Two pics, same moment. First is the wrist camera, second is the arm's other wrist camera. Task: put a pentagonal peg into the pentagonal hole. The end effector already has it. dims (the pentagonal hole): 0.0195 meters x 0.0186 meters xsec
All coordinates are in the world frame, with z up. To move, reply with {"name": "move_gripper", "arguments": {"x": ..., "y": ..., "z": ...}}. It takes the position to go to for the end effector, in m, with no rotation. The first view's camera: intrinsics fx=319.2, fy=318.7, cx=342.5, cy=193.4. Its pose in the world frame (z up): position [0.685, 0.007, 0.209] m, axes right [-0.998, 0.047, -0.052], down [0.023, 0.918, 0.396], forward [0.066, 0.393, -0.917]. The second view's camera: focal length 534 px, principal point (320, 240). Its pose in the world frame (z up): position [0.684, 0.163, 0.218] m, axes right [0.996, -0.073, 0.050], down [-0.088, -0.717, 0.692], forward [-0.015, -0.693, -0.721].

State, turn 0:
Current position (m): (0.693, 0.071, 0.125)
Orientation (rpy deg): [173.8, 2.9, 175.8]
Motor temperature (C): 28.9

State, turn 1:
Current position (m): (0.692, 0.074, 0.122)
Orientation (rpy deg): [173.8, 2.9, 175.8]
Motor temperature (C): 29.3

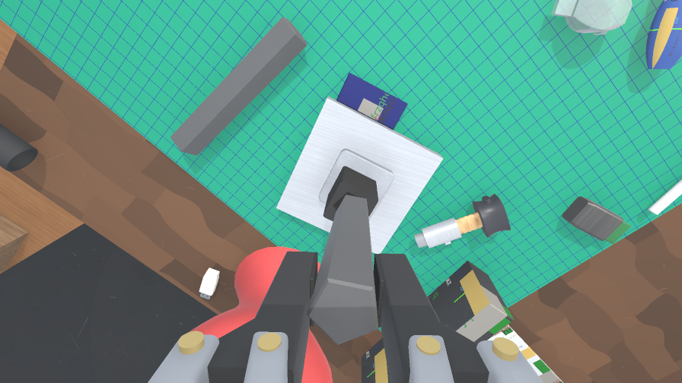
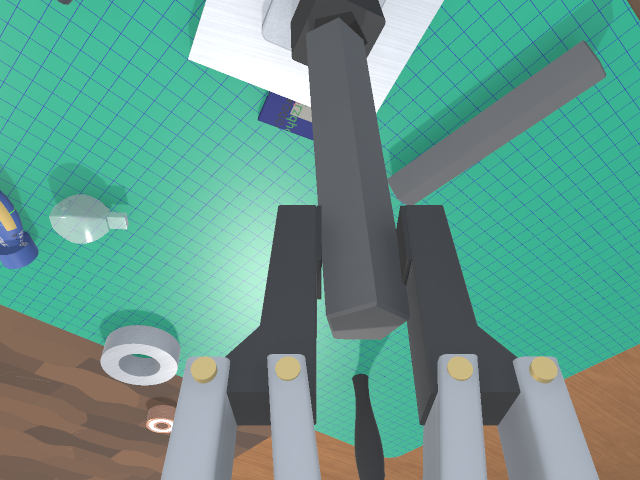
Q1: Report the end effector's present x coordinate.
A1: 0.692 m

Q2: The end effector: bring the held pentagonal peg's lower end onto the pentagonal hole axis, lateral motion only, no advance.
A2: {"name": "move_gripper", "arguments": {"x": 0.694, "y": 0.074, "z": 0.122}}
